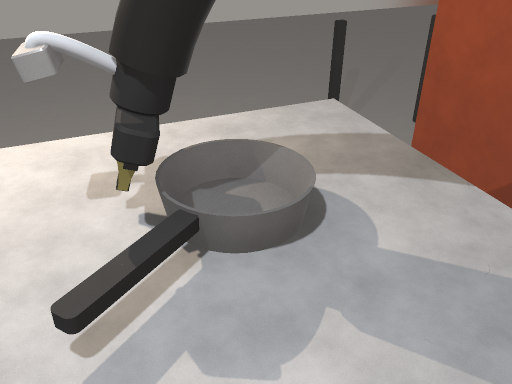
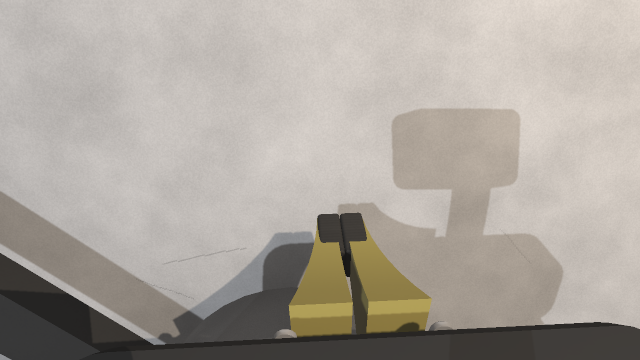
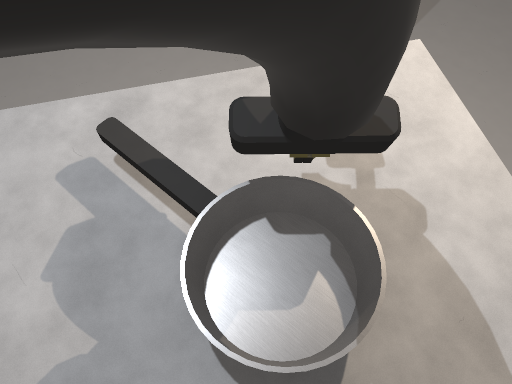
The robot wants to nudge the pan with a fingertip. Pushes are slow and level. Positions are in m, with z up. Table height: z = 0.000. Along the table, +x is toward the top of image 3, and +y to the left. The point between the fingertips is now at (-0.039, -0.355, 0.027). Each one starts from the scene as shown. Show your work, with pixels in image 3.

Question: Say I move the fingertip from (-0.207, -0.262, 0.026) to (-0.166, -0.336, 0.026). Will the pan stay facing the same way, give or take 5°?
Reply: Center of mass: (271, 266)
Path: (186, 348) to (286, 291)
Looking along the push, its line passes 0.026 m right of the center of mass.
Pushing on the right turns it counterclockwise.
Answer: No.

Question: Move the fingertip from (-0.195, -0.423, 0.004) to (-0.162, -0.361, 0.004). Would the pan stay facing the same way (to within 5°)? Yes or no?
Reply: Center of mass: (271, 266)
Path: (398, 336) to (316, 294)
The line of the push goes through the center of mass.
That leaves almost no lever to turn it.
Answer: Yes
